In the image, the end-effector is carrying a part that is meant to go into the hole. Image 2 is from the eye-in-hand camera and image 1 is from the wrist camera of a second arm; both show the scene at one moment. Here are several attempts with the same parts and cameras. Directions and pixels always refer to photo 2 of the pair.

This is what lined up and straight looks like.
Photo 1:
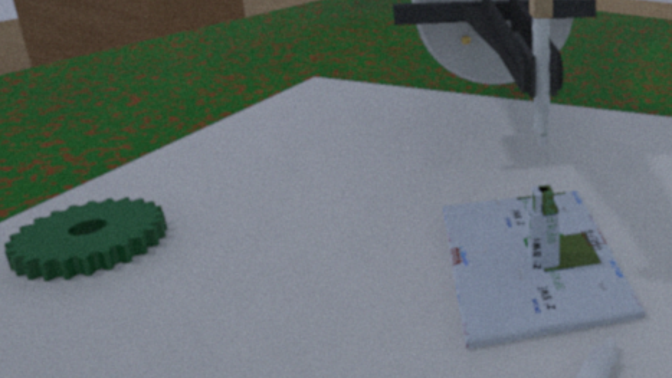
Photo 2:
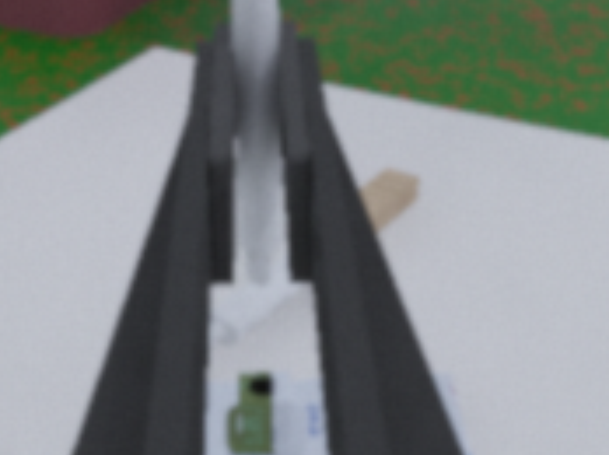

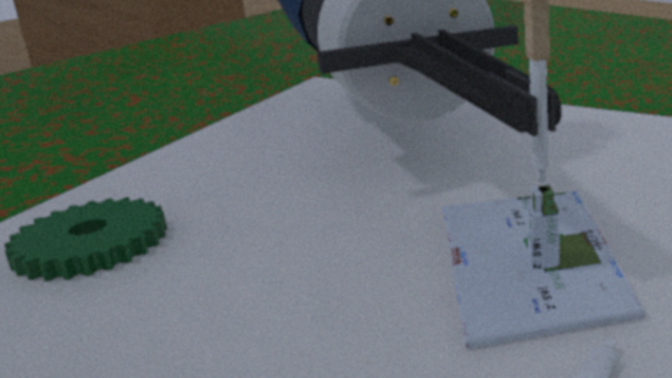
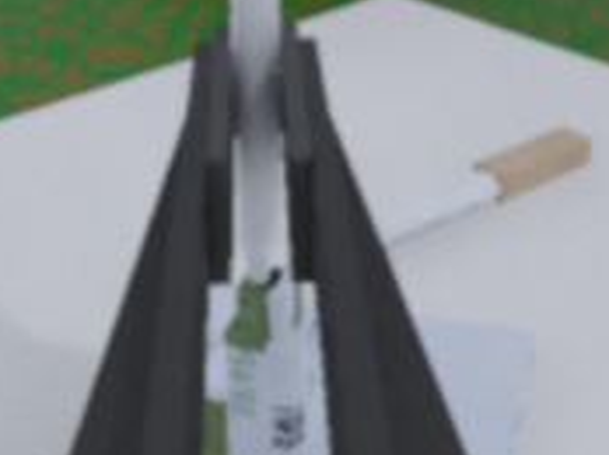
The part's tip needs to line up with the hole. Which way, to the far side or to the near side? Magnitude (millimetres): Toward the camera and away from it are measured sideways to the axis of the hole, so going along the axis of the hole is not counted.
Far side, 3.1 mm
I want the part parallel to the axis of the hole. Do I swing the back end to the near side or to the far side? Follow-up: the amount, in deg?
Far side, 2°
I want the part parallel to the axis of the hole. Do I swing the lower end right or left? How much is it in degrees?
0°

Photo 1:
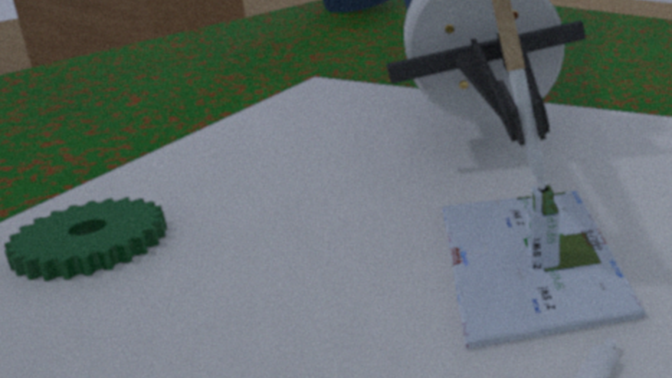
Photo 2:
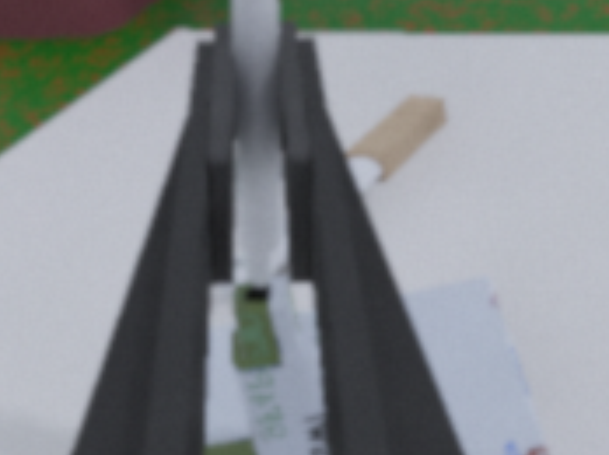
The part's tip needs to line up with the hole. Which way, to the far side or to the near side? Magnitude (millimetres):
Near side, 1.0 mm
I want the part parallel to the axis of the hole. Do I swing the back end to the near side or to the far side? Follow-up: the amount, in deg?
Far side, 3°
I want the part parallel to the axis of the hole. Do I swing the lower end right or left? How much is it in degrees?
Right, 10°

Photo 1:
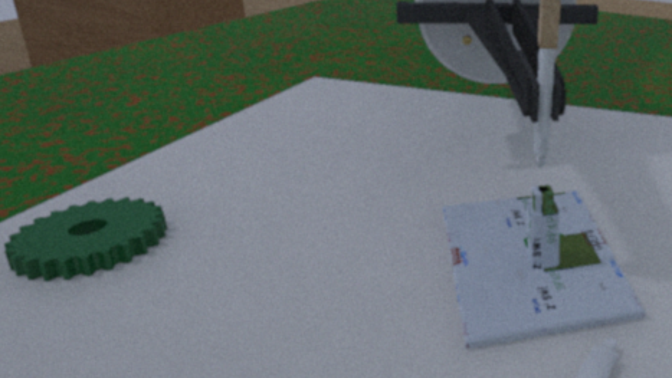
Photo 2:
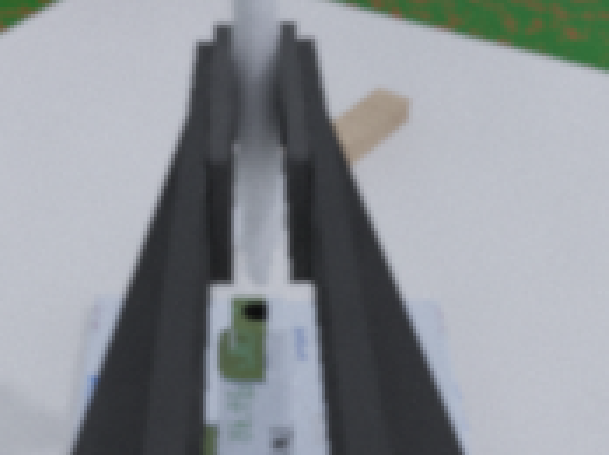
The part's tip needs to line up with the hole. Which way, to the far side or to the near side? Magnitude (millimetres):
Far side, 3.5 mm
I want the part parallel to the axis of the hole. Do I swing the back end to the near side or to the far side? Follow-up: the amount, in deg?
Near side, 5°
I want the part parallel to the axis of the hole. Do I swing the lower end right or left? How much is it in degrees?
Left, 3°

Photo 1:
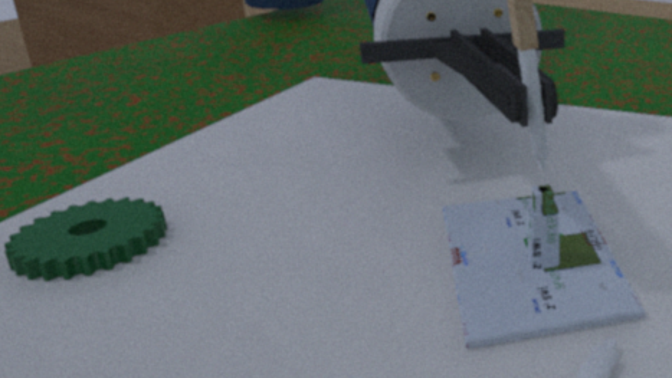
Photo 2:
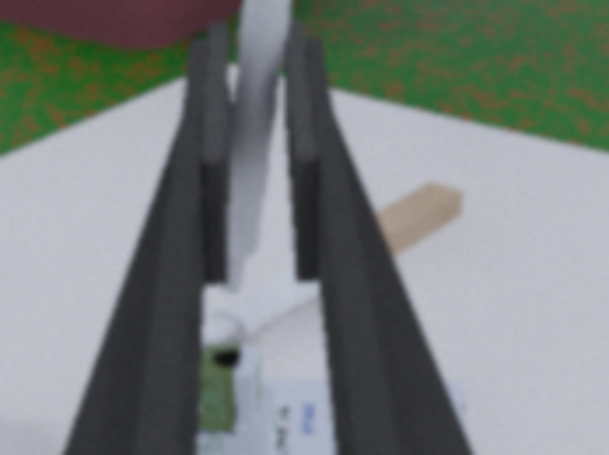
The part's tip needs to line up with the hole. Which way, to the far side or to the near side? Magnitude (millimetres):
Near side, 2.2 mm
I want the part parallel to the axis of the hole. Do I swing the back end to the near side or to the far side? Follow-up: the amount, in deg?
Near side, 3°
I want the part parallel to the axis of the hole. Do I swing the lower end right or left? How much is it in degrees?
Right, 8°
